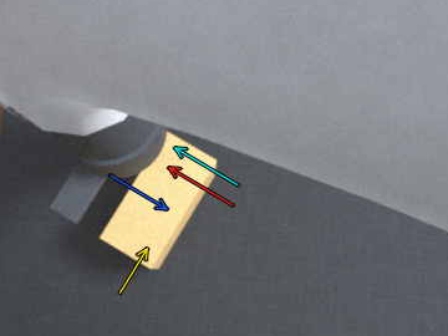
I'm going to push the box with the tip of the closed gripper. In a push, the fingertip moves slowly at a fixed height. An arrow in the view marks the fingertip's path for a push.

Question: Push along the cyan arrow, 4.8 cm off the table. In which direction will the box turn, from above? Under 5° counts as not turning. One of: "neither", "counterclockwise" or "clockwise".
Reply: counterclockwise
